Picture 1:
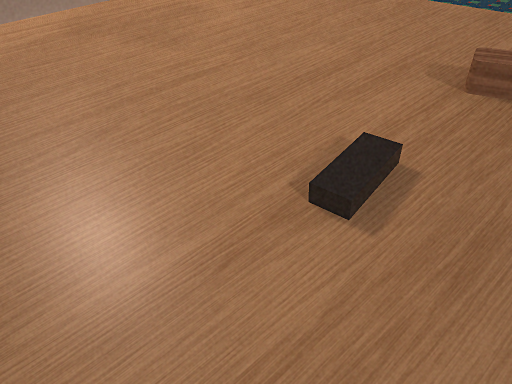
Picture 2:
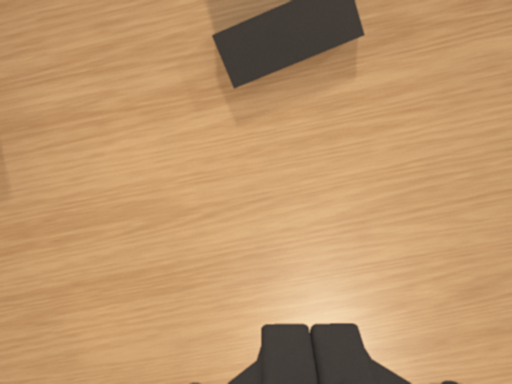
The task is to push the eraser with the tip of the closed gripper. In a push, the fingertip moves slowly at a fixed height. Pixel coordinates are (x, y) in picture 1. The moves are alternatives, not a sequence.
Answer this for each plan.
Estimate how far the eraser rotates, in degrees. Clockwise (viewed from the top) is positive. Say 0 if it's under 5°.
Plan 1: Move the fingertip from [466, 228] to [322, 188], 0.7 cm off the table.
50
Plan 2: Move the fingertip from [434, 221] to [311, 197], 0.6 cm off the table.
50
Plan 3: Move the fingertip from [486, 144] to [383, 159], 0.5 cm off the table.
-20
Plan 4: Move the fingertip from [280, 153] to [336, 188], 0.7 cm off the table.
-44
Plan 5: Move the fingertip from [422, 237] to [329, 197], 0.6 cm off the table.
41
